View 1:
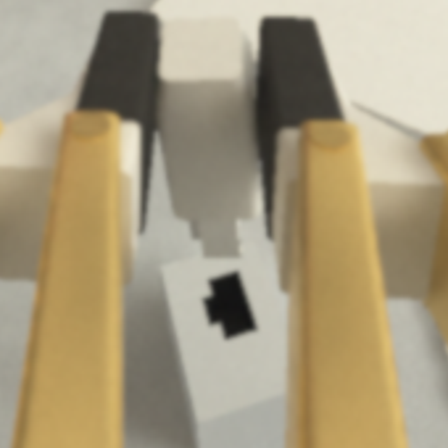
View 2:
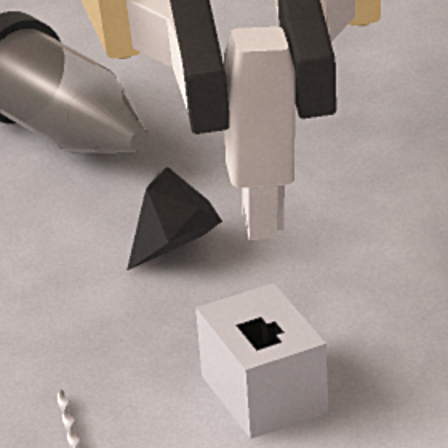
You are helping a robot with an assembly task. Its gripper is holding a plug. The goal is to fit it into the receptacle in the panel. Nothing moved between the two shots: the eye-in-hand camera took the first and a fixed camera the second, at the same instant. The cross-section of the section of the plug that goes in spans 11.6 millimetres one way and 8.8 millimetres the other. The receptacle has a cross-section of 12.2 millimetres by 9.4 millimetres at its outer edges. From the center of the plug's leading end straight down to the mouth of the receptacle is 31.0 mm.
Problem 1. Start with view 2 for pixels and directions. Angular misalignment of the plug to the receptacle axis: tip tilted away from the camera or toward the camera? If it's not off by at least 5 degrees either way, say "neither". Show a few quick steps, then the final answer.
If it were straight, the plug would be seen about 56° from end-on
It's seen about 58° from end-on
Its top leans 58 - 56 = 2° away from the camera, so its tip points toward the camera
So: neither
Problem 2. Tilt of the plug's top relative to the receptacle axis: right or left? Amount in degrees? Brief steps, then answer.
Tip at (259, 226)
30 mm back along its center line: (259, 114)
If it were straight, that would be at (252, 116)
The difference has a component of 6.8 px right
At about 4.39 px/mm, that's 6.8 / 4.39 = 1.5 mm
Its top leans asin(1.5 / 30) = 3° that way, so its tip points left
So: Right, 3 degrees
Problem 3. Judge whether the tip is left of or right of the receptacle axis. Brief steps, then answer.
Tip at (259, 226), receptacle at (258, 333)
Gap along the axis ≈ 31.0 mm
Pushed straight in, it lands at (265, 330)
Its miss has a component of 7.1 px right
Scale that way ≈ 4.04 px/mm
Offset = 7.1 / 4.04 = 1.8 mm
So: Right
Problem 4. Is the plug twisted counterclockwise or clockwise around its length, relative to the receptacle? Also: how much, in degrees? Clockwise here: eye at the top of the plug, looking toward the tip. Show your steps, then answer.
Across its tip, its midline runs from (241, 227) to (277, 225)
Matched to the receptacle, that would run from (242, 230) to (276, 222)
So it's rolled about 17° clockwise
So: Clockwise, 17 degrees
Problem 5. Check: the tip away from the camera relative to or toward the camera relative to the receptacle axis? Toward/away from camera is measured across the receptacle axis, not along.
Away
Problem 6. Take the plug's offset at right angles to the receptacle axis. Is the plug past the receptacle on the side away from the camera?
Yes
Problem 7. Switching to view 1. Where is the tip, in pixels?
(222, 226)
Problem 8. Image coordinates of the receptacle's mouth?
(232, 303)
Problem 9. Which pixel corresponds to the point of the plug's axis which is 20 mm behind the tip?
(214, 163)
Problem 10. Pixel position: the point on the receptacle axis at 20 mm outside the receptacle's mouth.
(232, 253)
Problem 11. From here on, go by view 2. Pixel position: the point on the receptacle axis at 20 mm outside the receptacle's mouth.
(254, 267)
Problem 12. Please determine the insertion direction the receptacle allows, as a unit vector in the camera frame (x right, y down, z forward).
[-0.01, 0.76, 0.66]
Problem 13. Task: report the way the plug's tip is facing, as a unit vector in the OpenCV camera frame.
[-0.06, 0.77, 0.63]
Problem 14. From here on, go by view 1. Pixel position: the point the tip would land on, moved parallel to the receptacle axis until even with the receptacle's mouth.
(223, 307)
